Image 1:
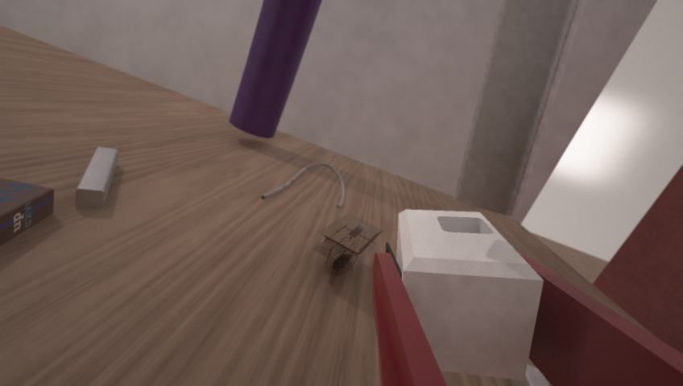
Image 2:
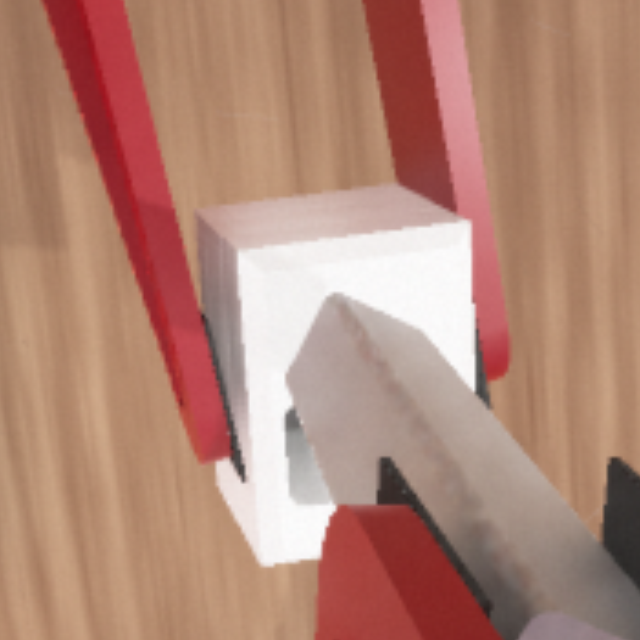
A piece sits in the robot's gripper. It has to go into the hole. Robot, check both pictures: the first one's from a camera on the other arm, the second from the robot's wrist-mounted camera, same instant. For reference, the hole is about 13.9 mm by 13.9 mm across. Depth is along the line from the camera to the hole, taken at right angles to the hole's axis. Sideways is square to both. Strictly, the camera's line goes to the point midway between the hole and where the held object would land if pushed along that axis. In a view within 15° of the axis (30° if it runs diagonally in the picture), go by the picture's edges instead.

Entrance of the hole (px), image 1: [463, 224]
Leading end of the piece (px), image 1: [486, 202]
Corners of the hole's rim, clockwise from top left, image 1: [435, 216], [481, 217], [495, 234], [443, 231]
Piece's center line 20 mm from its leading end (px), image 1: [510, 117]
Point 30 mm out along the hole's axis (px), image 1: [474, 121]
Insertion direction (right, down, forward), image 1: [0.01, 0.96, 0.27]
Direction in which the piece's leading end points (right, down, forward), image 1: [-0.12, 0.94, 0.31]
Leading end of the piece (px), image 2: [355, 360]
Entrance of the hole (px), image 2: [340, 450]
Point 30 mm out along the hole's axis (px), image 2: [427, 555]
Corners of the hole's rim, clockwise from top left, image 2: [282, 405], [391, 389], [397, 493], [289, 509]
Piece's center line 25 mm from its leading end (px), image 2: [401, 437]
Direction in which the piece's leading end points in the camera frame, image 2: [0.02, -0.23, 0.97]
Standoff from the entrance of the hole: 11.2 mm
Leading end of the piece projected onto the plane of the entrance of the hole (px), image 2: [326, 332]
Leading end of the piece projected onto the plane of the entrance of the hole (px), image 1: [481, 245]
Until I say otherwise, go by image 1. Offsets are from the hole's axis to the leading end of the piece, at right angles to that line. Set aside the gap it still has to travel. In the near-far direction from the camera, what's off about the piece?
It's too near the camera.
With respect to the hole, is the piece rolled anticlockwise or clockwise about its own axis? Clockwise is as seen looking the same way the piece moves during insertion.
Clockwise
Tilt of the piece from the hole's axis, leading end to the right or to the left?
Left
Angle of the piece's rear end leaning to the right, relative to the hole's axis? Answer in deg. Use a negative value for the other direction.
8
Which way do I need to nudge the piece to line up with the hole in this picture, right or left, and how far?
Left, 5.0 mm
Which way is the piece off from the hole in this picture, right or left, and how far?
Right, 5.0 mm
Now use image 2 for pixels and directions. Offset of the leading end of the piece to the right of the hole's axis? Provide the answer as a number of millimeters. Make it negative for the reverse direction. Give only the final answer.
-2.4
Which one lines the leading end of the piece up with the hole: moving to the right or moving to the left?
Right
